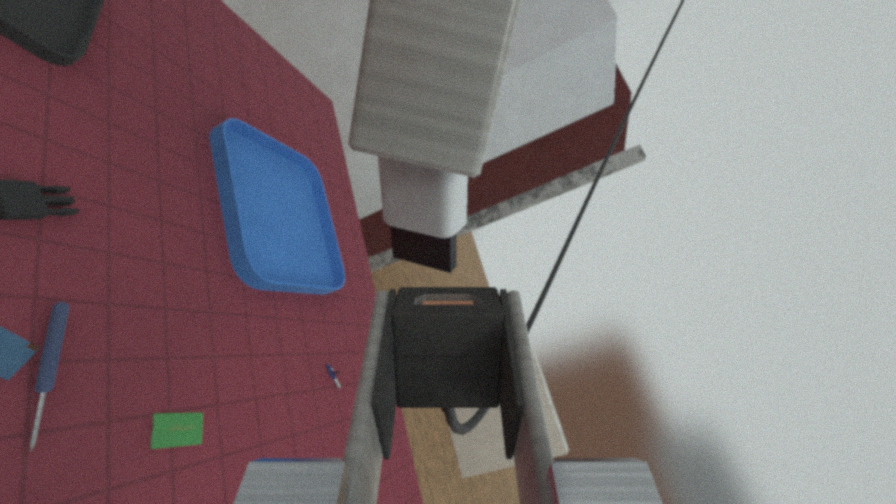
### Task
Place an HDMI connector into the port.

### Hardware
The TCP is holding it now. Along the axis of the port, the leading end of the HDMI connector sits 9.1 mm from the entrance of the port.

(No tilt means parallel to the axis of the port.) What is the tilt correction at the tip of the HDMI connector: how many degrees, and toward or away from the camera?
11° toward the camera
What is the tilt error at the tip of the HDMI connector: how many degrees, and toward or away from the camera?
11° away from the camera
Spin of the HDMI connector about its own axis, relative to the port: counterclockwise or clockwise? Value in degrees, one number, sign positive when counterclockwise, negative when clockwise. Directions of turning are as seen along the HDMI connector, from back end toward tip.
-27
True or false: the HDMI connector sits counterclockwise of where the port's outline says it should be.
False.
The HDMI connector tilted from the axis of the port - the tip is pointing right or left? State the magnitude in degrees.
0°
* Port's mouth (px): (448,299)
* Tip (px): (425,260)
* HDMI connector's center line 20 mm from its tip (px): (422,170)
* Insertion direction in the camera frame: [0.00, 0.94, 0.34]
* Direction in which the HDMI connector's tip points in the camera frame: [0.00, 0.86, 0.51]
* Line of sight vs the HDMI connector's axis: 58°
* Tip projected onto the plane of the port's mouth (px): (426,299)
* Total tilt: 11°
